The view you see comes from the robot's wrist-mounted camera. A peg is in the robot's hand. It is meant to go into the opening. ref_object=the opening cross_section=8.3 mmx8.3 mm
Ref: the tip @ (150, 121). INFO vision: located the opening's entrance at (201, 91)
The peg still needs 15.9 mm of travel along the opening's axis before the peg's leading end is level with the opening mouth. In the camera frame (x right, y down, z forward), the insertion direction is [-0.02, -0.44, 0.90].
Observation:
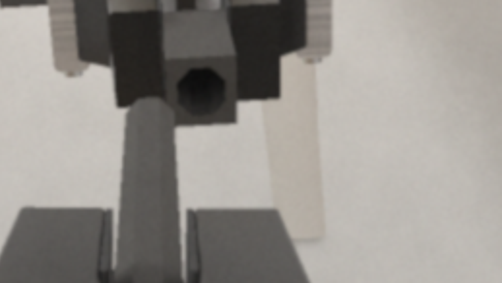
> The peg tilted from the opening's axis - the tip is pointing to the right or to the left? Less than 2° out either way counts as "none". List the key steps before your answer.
Tip at (150, 121)
50 mm back along its center line: (149, 242)
If it were straight, that would be at (149, 242)
The difference has a component of 0.0 px to the left
At about 8.4 px/mm, that's 0.0 / 8.4 = 0.0 mm
Its back end leans asin(0.0 / 50) = 0° that way
Final answer: none
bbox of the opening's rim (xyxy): [176, 67, 226, 116]
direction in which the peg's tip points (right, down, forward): [-0.02, -0.44, 0.90]
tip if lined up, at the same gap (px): (205, 119)
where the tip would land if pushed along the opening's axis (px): (150, 93)
